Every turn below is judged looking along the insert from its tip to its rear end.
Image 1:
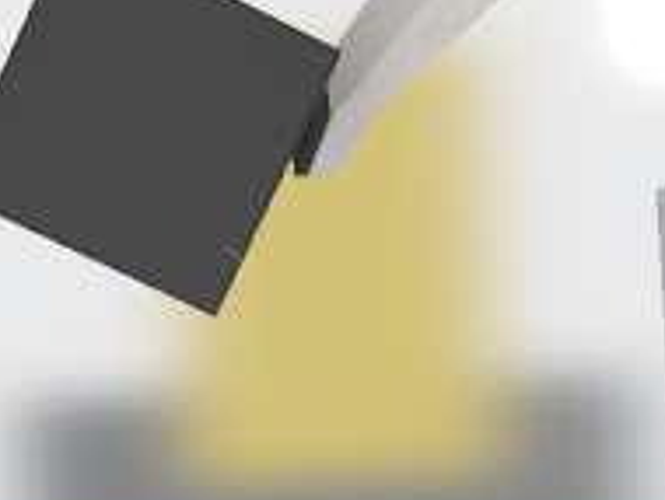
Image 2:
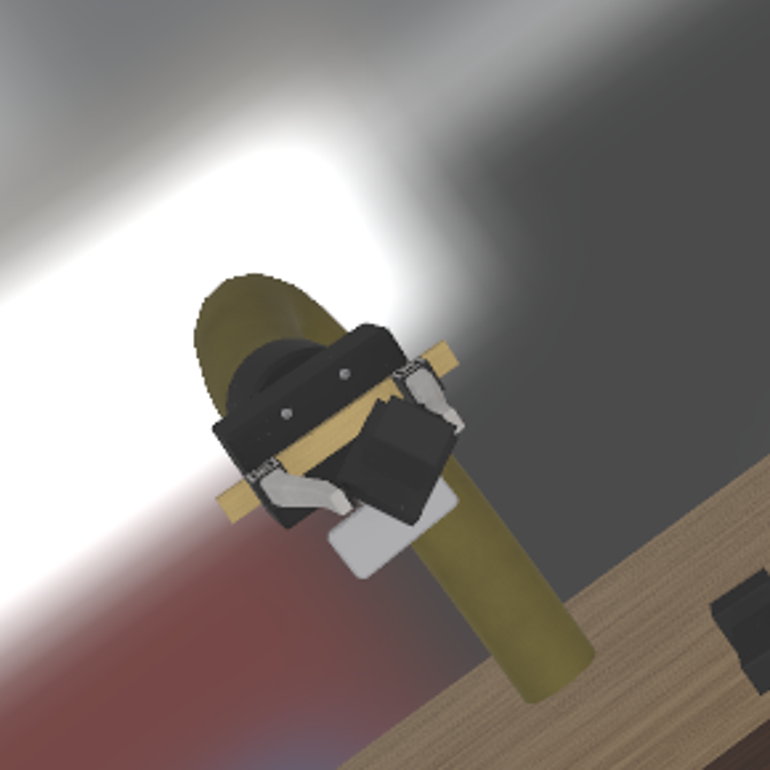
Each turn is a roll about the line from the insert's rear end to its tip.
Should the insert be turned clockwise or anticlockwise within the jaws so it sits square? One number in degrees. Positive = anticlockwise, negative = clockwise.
-28
